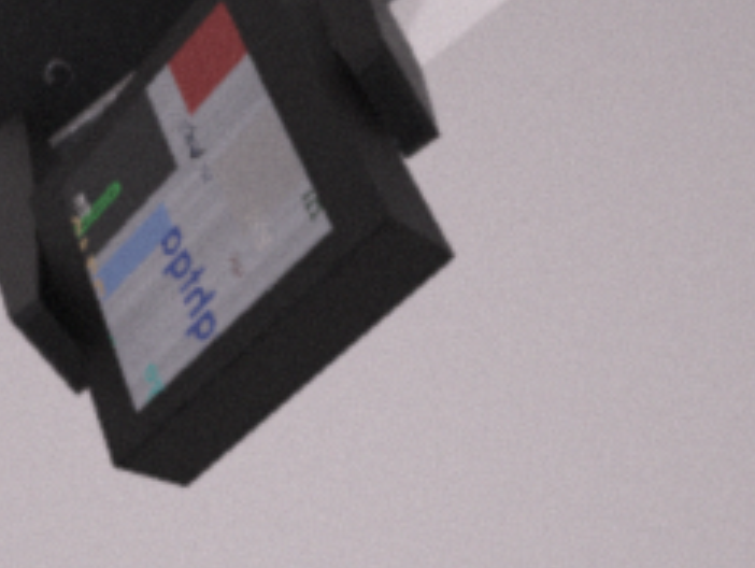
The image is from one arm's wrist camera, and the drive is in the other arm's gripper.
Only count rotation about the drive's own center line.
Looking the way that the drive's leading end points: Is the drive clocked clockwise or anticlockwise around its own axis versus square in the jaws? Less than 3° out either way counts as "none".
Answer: clockwise
